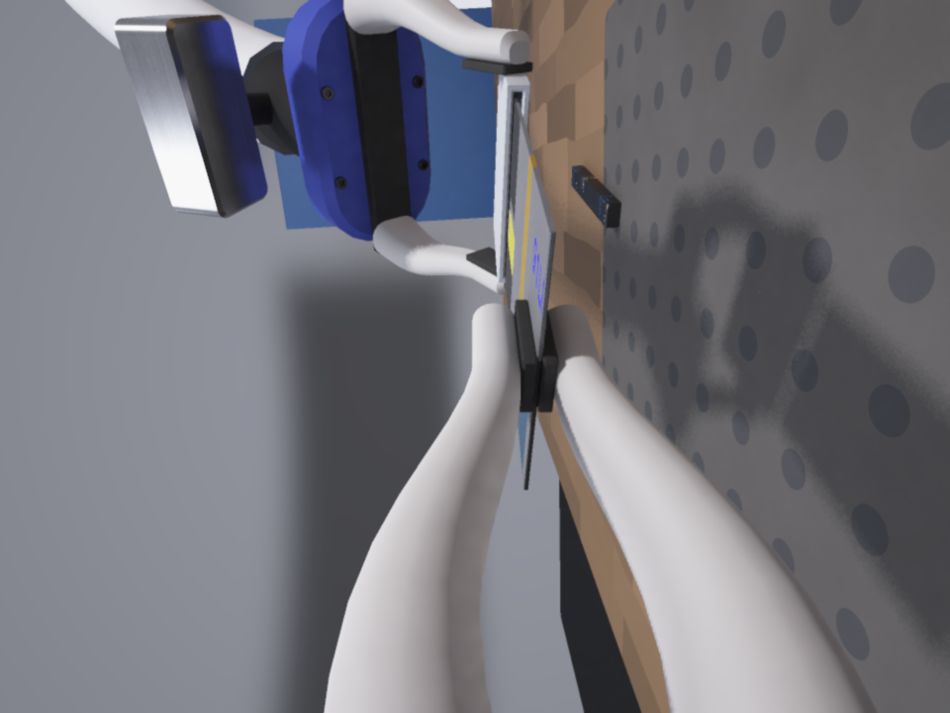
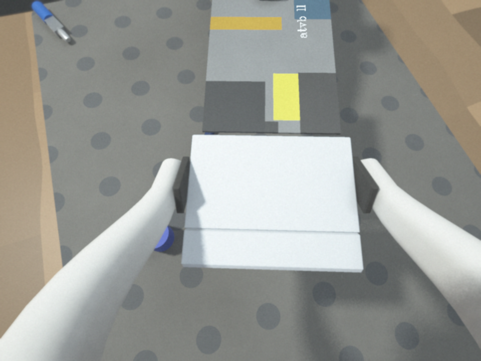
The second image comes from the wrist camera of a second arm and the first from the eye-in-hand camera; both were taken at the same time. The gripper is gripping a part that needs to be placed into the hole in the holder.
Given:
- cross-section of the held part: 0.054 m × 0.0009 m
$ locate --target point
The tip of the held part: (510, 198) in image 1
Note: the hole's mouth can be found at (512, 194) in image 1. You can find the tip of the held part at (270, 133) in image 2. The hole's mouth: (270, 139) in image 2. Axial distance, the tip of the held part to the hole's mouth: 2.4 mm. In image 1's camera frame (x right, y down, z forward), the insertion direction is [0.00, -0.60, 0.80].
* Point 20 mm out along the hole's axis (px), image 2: (270, 95)
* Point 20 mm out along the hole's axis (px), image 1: (516, 220)
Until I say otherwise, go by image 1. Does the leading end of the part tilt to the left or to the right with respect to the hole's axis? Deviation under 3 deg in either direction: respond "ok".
ok
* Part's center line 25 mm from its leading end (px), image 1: (515, 233)
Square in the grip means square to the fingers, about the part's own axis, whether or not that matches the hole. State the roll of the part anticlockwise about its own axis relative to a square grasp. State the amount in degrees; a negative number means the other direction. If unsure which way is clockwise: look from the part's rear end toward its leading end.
0
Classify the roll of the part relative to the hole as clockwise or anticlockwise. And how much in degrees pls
0 deg
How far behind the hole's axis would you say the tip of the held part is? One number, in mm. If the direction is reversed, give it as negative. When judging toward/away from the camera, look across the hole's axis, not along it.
0.1
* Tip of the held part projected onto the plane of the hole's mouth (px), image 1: (510, 195)
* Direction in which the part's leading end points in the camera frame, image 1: [0.00, -0.60, 0.80]
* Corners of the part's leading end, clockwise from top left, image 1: (514, 103), (517, 103), (508, 275), (505, 275)
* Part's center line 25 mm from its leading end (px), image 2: (270, 79)
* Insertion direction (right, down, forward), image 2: [-0.03, 0.95, -0.30]
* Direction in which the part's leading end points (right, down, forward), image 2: [-0.03, 0.96, -0.29]
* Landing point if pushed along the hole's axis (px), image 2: (270, 138)
